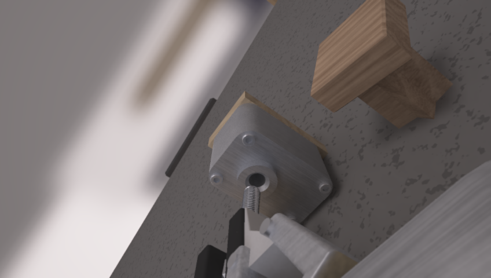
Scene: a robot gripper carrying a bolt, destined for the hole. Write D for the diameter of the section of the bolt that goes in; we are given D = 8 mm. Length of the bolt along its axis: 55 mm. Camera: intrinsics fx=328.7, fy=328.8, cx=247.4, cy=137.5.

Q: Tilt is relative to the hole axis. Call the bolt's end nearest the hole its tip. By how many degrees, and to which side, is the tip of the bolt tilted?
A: 5° to the right
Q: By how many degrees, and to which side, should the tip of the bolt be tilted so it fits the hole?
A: 5° to the left
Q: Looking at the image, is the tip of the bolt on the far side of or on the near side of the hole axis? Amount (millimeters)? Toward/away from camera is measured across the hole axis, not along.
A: Near side, 2.4 mm
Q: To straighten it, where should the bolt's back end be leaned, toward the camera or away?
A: It should be leaned away from the camera.
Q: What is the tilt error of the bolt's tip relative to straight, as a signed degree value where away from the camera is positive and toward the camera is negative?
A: +5°
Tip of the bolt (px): (252, 192)
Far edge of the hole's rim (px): (257, 189)
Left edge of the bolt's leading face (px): (244, 192)
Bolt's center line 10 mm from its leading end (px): (250, 205)
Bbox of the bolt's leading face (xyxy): [244, 185, 260, 199]
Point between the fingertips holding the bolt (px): (247, 248)
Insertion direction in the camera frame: [-0.02, -0.46, 0.89]
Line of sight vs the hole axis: 35°
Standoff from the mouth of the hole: 11.3 mm
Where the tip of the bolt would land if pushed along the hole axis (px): (251, 178)
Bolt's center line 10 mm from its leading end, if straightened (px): (252, 206)
